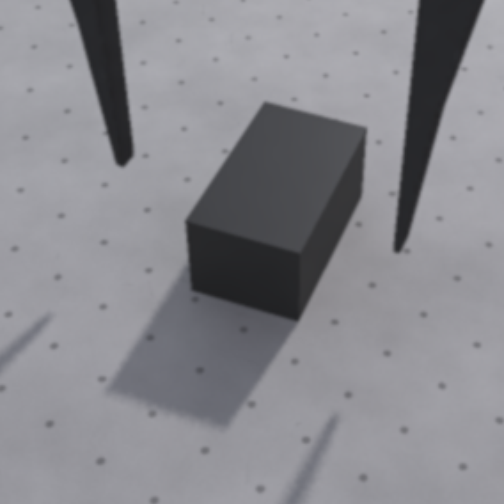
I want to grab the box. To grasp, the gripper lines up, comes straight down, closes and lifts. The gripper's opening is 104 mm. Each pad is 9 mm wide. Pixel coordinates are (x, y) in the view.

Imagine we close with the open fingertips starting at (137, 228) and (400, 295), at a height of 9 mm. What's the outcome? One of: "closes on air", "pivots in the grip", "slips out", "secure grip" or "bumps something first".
secure grip
